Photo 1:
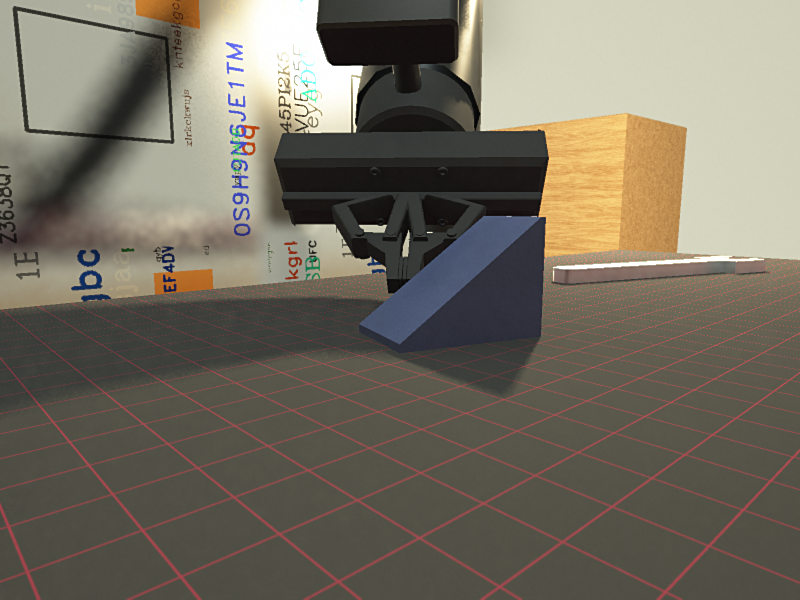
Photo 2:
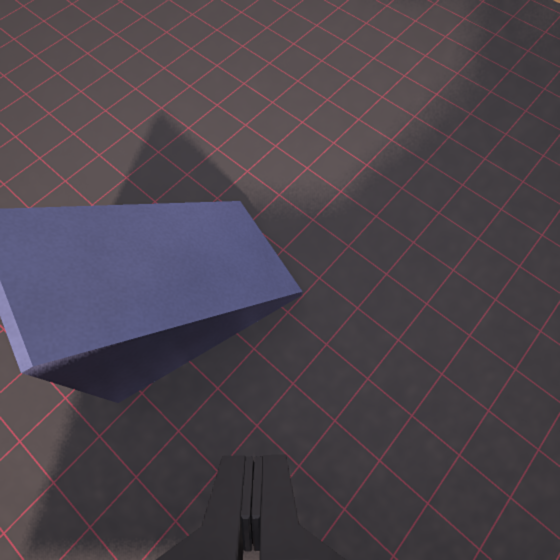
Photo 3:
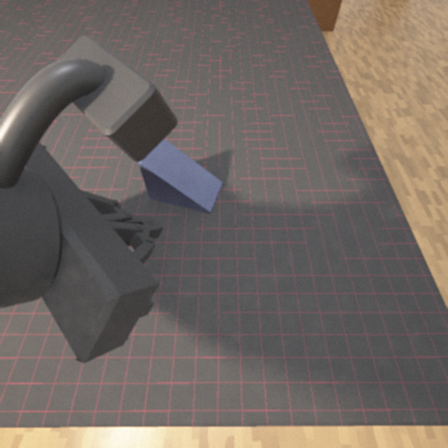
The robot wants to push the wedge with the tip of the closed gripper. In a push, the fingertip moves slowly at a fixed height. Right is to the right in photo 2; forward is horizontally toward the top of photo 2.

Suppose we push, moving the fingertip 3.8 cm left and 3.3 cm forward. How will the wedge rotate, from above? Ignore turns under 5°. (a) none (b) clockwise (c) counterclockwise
b
